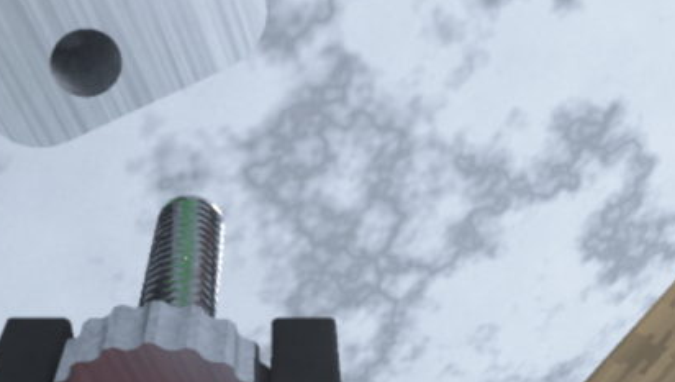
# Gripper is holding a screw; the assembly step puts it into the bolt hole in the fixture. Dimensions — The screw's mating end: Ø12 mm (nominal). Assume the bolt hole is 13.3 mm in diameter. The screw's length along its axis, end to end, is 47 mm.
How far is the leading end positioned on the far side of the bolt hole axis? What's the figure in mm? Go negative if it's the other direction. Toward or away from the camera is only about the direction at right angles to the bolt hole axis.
21.7

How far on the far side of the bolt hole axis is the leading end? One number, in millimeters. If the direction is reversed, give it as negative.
21.7

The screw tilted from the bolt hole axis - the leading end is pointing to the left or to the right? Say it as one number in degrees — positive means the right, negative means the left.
20

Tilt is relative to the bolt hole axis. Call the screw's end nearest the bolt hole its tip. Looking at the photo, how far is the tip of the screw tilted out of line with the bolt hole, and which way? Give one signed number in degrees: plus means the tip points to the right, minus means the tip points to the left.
20°

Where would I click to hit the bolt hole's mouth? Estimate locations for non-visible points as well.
(86, 63)

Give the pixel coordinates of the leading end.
(191, 221)

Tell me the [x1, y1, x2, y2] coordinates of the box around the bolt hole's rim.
[50, 28, 122, 97]

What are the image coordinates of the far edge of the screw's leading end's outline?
(203, 247)

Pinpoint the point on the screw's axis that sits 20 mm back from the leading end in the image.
(179, 293)

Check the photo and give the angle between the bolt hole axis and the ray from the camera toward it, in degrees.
22

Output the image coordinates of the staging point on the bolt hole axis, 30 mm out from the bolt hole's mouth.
(121, 130)

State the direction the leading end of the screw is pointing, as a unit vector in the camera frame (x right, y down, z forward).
[0.00, -0.59, 0.81]

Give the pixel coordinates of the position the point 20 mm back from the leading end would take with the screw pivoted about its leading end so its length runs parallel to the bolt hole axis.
(227, 286)

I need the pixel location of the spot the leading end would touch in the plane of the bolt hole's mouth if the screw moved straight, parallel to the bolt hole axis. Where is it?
(149, 148)
